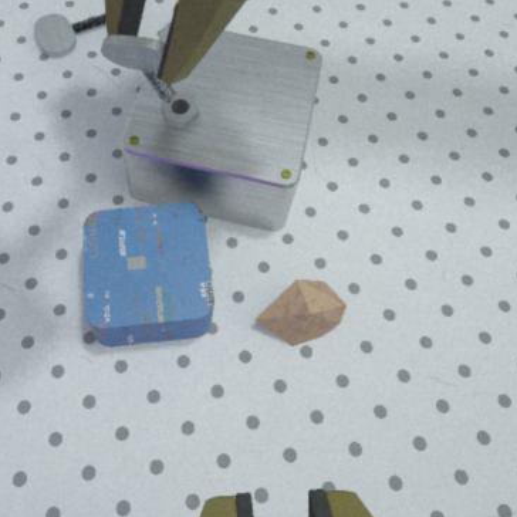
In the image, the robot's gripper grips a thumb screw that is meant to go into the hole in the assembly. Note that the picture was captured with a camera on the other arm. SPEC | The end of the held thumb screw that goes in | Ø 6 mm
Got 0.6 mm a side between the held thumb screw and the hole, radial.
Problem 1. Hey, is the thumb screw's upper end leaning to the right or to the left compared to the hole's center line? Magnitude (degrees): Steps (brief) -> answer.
Leading end at [168, 96]
30 mm back along its center line: [145, 61]
If it were straight, that would be at [166, 43]
The difference has a component of 21.5 px to the left
At about 2.93 px/mm, that's 21.5 / 2.93 = 7.3 mm
Its upper end leans asin(7.3 / 30) = 14° that way, so its leading end points to the right
Answer: Left, 14°
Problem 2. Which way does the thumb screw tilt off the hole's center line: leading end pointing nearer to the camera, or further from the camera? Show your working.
Leading end at [168, 96]
30 mm back along its center line: [145, 61]
If it were straight, that would be at [166, 43]
The difference has a component of 14.3 px nearer to the camera
At about 2.25 px/mm, that's 14.3 / 2.25 = 6.4 mm
Its upper end leans asin(6.4 / 30) = 12° that way, so its leading end points further from the camera
Answer: Further
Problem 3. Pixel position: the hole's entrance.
[180, 106]
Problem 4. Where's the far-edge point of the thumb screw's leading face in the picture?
[167, 89]
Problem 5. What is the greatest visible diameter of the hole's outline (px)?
18 px
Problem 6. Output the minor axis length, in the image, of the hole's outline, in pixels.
15 px
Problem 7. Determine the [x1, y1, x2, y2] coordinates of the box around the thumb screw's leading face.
[161, 89, 175, 103]
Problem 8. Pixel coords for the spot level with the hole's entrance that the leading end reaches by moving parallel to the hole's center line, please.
[168, 106]
